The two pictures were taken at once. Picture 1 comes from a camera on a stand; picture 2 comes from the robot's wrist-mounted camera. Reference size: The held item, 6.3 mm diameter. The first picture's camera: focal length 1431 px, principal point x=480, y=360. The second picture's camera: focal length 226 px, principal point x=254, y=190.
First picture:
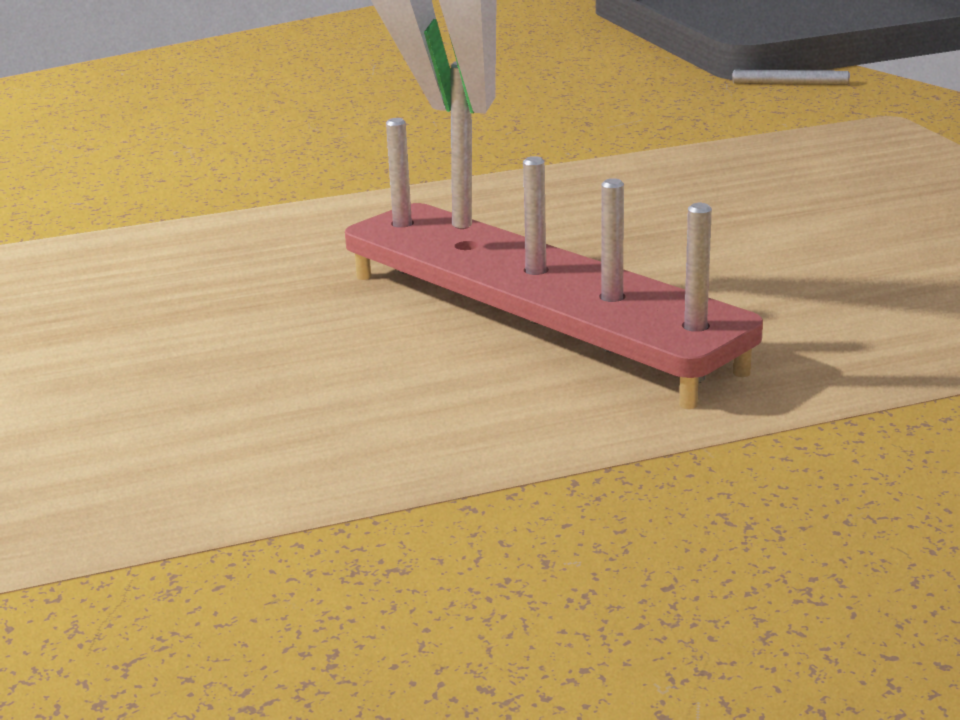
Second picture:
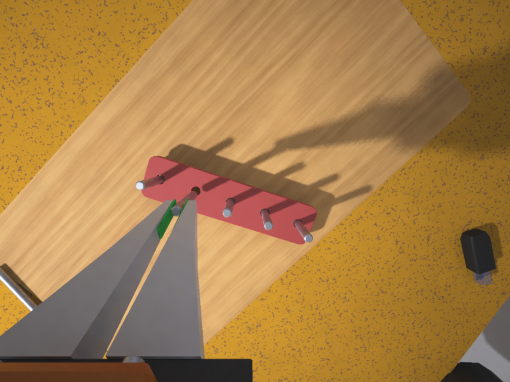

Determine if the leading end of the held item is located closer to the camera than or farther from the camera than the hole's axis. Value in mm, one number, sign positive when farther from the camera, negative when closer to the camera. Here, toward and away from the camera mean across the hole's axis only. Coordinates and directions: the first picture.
-1.4
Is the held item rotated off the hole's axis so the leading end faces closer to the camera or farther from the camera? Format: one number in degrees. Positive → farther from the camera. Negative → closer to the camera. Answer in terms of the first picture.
1.2
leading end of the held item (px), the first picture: x=462, y=226
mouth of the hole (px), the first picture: x=466, y=245
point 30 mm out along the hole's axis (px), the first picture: x=462, y=155
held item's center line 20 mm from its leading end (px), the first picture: x=461, y=166
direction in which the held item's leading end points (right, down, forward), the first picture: [0.00, 0.88, 0.47]
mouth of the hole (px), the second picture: x=195, y=191
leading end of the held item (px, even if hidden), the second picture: x=193, y=194
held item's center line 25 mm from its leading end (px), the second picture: x=186, y=201
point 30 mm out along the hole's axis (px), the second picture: x=186, y=198
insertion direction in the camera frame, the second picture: [-0.04, -0.17, 0.99]
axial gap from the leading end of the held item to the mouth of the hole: 7.1 mm
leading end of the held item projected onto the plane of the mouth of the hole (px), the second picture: x=195, y=193
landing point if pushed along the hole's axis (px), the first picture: x=463, y=247
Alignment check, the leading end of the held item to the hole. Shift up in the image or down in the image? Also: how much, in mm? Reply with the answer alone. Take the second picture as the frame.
1.7 mm up
